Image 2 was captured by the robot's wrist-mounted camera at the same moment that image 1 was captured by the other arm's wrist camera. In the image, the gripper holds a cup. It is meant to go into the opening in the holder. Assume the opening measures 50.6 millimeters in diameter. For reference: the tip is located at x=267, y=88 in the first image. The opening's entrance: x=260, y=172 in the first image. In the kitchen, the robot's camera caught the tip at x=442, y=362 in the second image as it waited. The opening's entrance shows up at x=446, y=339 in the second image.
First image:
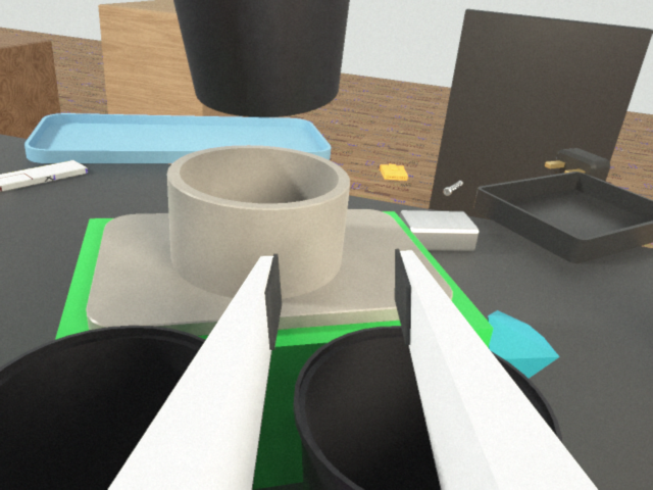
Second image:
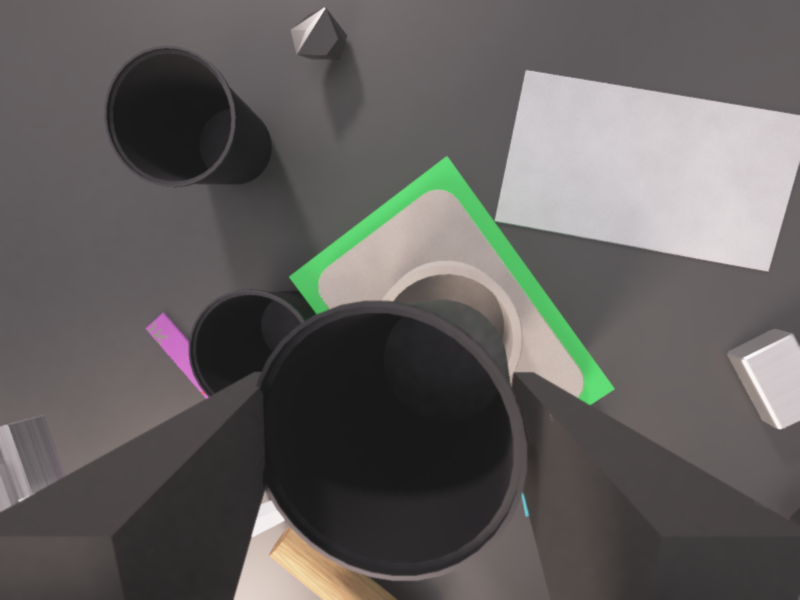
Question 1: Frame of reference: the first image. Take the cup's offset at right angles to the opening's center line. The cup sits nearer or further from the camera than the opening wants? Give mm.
Nearer, 2 mm.
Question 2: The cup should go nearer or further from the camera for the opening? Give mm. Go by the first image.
Further, 2 mm.
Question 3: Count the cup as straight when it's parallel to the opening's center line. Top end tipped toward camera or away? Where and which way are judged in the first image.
toward
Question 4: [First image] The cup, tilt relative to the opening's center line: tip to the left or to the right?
Right
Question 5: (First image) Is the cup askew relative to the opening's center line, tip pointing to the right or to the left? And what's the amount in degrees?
5 degrees right
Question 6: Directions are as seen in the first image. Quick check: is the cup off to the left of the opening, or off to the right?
It's off to the right.
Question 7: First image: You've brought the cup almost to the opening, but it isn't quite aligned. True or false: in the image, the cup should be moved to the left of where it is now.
True
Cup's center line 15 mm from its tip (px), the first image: x=264, y=36
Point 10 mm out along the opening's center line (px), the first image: x=261, y=142
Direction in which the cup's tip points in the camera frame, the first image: [-0.01, 0.80, 0.60]
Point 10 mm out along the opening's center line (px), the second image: x=446, y=345
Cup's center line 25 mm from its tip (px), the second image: x=426, y=383
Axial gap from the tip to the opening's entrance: 27 mm
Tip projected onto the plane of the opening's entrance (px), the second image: x=442, y=345
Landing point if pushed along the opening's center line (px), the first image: x=264, y=174
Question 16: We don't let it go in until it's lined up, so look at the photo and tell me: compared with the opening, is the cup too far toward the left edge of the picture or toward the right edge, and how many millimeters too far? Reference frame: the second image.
Toward the left edge, 1 mm
